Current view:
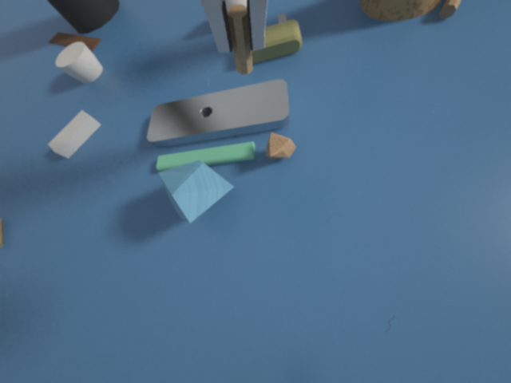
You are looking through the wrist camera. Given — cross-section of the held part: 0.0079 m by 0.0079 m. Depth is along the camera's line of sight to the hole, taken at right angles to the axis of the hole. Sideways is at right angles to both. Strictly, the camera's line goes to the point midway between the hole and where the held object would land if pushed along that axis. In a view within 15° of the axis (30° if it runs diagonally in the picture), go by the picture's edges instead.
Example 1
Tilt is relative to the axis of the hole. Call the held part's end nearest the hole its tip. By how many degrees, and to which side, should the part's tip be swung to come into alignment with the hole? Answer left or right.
8 degrees, right

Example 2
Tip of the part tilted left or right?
Left

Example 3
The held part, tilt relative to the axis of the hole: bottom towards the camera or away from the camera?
Away

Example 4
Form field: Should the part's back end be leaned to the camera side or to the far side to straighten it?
The back end should be leaned 5° to the far side.

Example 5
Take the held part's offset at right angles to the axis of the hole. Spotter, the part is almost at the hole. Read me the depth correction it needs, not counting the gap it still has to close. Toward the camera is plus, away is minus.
-25.6 mm

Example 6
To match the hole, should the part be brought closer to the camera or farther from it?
Farther
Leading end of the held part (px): (244, 68)
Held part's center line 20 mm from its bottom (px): (239, 24)
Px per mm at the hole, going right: 1.4
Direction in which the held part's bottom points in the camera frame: [0.06, 0.32, 0.94]
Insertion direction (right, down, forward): [0.23, 0.34, 0.91]
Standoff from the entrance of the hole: 34.4 mm
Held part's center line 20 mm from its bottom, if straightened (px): (231, 25)
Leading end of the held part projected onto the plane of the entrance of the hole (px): (259, 115)
